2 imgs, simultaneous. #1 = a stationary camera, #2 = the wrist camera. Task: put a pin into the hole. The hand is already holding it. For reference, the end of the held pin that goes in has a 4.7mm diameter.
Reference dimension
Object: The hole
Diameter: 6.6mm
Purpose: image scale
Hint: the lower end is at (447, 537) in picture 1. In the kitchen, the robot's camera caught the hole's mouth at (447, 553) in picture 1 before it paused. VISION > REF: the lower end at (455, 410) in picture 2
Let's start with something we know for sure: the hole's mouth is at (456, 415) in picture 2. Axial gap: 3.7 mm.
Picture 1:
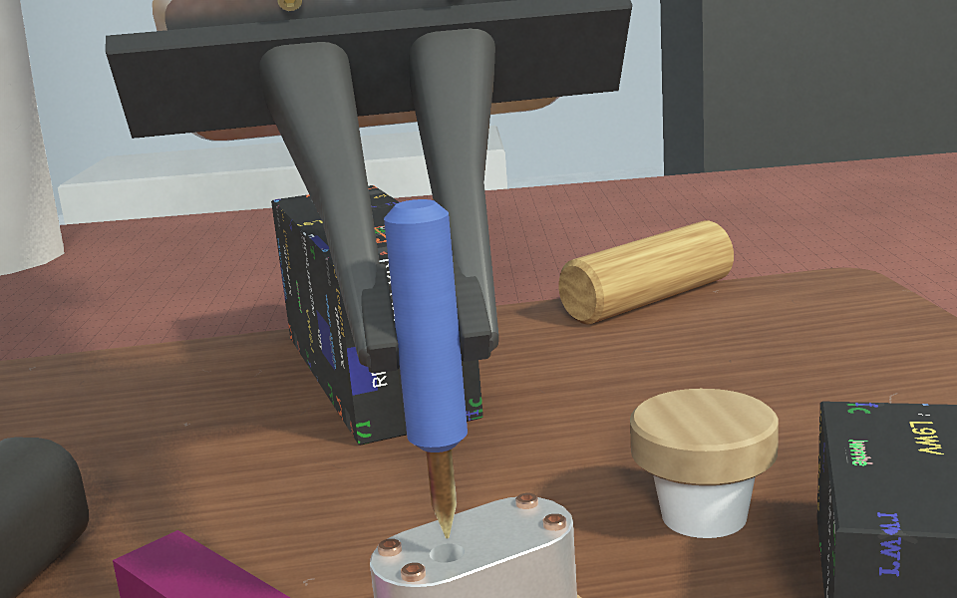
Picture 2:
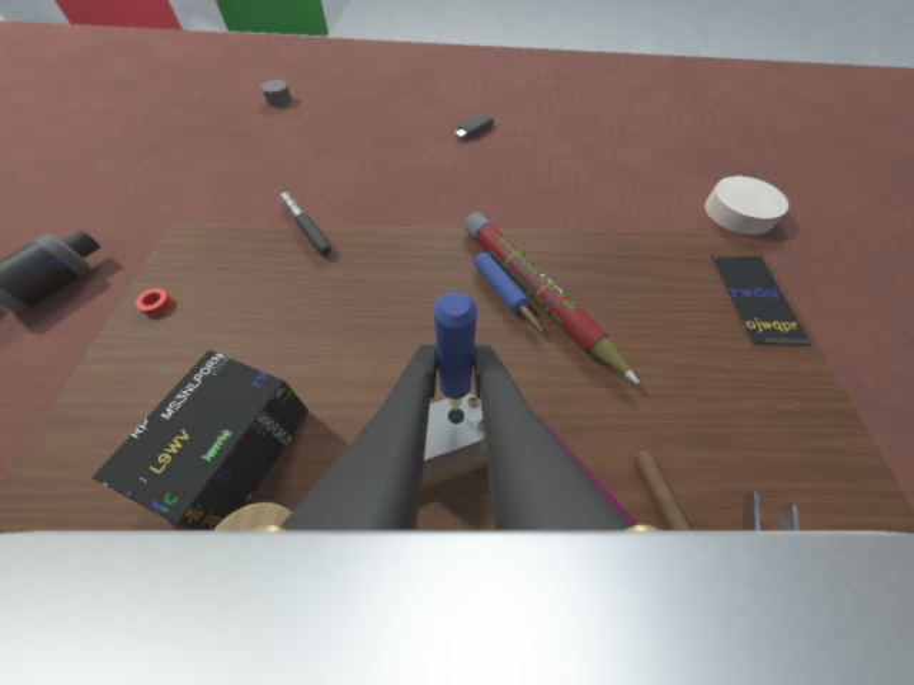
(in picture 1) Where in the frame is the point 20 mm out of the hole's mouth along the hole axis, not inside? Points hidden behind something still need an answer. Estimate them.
(437, 456)
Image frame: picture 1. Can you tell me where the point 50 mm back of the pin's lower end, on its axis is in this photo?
(422, 279)
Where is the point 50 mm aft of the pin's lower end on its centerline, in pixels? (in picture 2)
(455, 335)
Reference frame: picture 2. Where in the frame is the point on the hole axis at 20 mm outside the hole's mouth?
(456, 393)
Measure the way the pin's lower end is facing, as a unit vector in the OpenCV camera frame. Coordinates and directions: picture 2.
[0.00, 0.54, 0.84]
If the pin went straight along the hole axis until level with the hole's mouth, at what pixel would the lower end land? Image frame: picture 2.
(455, 414)
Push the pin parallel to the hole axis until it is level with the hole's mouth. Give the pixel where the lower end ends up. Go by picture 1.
(449, 554)
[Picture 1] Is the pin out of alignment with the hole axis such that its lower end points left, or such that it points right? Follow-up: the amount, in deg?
0°
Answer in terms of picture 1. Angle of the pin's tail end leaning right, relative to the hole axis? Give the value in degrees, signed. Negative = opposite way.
0
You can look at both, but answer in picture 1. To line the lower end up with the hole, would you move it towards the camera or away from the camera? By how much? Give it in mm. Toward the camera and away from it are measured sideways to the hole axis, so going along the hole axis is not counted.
Away, 1 mm
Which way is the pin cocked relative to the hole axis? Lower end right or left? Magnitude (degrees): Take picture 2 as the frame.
0°
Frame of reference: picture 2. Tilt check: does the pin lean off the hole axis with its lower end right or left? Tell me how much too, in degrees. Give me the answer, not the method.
0°
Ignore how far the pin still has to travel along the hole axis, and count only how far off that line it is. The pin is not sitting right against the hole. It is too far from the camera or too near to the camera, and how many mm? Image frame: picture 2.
Too far from the camera, by 1 mm.
